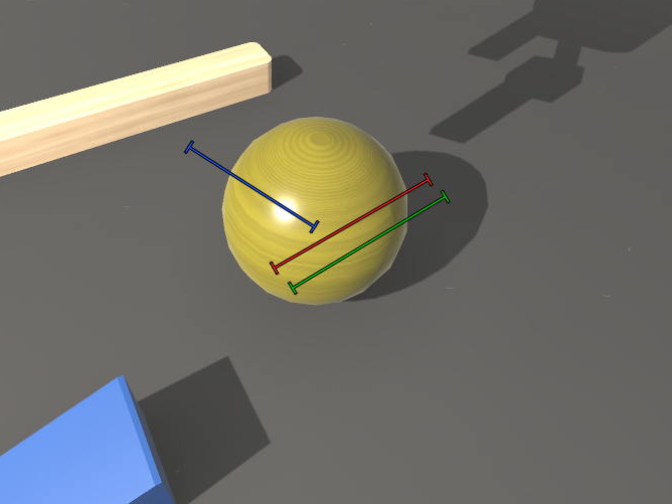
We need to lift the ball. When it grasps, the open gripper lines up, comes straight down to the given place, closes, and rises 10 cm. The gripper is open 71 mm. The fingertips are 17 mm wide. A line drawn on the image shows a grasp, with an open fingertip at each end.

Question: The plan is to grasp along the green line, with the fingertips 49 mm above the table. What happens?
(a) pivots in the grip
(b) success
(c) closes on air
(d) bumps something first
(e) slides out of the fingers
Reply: e
